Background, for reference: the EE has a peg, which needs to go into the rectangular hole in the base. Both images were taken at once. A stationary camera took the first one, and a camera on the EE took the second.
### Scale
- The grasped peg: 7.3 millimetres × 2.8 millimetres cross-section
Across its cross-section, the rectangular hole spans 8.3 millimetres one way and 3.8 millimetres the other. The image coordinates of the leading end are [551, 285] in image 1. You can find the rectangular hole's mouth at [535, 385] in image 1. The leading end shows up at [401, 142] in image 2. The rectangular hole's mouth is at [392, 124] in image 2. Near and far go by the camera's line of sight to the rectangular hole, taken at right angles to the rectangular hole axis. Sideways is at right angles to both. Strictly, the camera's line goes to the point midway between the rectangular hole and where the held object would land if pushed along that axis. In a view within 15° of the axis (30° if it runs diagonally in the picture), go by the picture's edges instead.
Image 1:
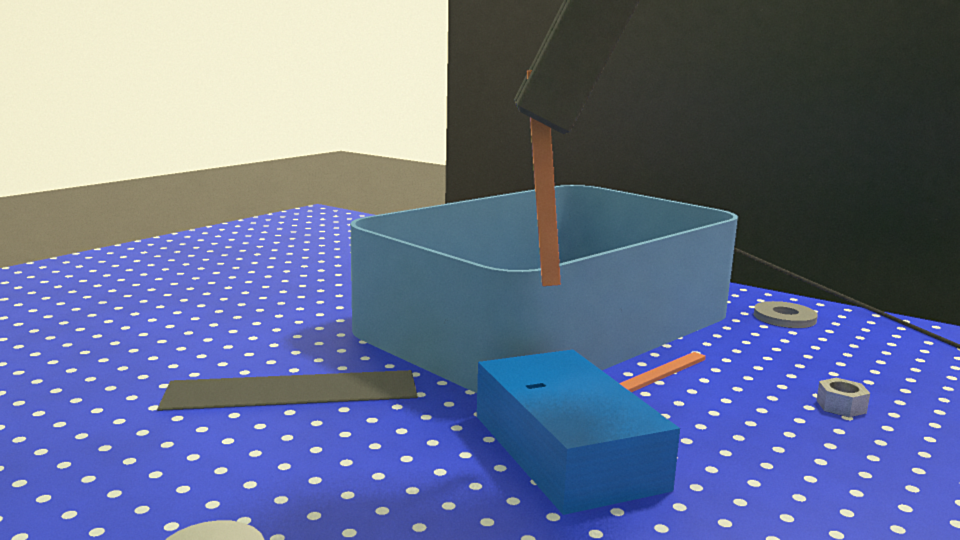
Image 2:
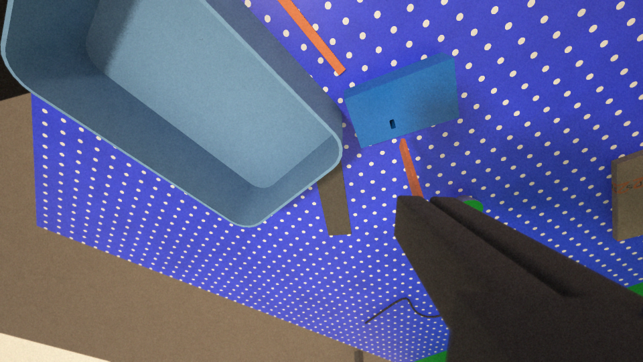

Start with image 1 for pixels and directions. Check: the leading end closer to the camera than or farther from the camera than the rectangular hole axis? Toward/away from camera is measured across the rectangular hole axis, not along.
farther
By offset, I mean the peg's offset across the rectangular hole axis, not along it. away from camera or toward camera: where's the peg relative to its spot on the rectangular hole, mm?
away from camera, 2.0 mm
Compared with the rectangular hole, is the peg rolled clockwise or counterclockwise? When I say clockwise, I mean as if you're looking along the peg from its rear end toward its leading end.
clockwise
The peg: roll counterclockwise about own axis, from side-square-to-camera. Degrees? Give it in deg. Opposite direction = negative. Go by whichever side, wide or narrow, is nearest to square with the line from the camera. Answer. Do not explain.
4.0
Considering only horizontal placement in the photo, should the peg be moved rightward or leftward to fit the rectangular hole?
It should be moved leftward.
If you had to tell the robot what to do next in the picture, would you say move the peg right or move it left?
I'd say move it left.
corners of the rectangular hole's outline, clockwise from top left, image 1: [524, 385], [543, 382], [547, 386], [528, 389]
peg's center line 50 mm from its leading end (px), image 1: [542, 158]
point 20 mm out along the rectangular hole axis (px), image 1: [538, 339]
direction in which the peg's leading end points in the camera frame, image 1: [0.09, 0.96, 0.27]
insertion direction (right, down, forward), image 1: [-0.03, 0.96, 0.28]
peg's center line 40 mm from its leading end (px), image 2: [413, 182]
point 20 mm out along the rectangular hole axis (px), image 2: [397, 134]
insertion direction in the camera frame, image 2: [0.06, -0.58, 0.81]
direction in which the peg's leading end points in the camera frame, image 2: [0.08, -0.67, 0.74]
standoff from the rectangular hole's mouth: 42.5 mm
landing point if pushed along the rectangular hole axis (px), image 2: [391, 119]
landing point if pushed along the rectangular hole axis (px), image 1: [545, 384]
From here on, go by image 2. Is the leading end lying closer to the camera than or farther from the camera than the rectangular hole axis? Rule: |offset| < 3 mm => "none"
closer
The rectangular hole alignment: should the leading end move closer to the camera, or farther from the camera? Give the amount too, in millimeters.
farther, 4.4 mm
